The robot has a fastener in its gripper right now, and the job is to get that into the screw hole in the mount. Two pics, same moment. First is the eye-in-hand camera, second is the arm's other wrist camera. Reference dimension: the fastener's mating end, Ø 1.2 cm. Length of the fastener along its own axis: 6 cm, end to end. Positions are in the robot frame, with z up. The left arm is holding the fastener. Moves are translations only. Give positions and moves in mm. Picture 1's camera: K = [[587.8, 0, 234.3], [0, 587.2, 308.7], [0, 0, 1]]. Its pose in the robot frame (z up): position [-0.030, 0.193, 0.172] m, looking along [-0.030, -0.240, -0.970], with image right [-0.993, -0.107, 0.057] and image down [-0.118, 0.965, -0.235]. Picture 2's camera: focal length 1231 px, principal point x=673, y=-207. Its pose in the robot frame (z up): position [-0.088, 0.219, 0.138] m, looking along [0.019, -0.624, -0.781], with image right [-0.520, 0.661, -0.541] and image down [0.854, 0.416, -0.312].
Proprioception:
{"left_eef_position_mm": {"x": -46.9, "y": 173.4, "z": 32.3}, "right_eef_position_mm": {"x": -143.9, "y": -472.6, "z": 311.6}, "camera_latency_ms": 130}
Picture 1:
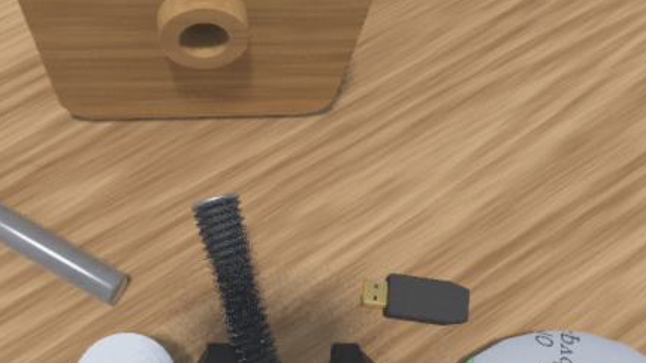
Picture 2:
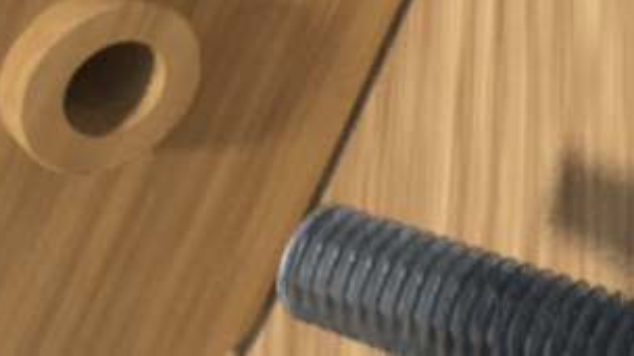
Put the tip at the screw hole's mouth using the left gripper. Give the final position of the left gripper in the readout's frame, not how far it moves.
{"x": -39.4, "y": 131.9, "z": 33.0}
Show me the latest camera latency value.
130 ms
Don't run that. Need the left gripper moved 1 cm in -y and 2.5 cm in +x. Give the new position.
{"x": -21.9, "y": 163.4, "z": 32.3}
